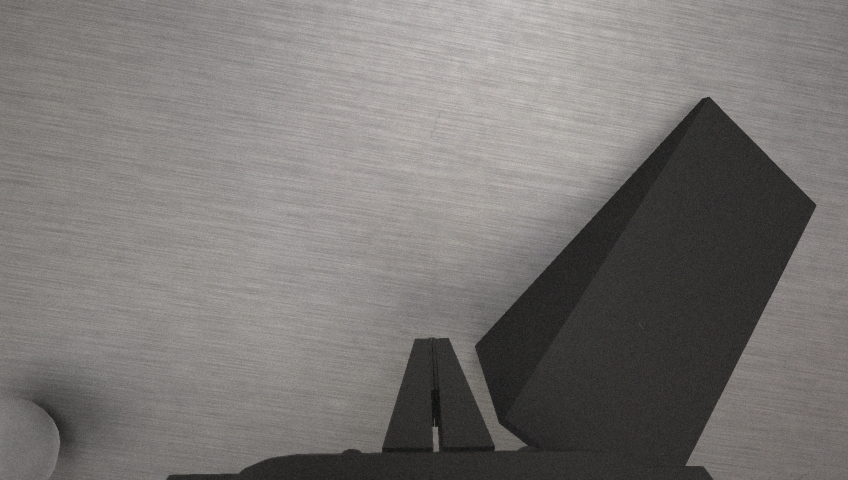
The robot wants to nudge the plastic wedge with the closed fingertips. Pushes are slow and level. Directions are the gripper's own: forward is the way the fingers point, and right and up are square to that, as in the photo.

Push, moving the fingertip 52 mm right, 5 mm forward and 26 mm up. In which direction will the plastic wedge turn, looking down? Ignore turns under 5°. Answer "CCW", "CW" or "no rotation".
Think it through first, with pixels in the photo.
The push goes from [431, 354] to [597, 272].
In the photo, it goes mostly right.
The center of mass is at [625, 327].
The push's line passes above the center of mass.
Pushing right, above the center of mass, turns it clockwise.
Answer: CW
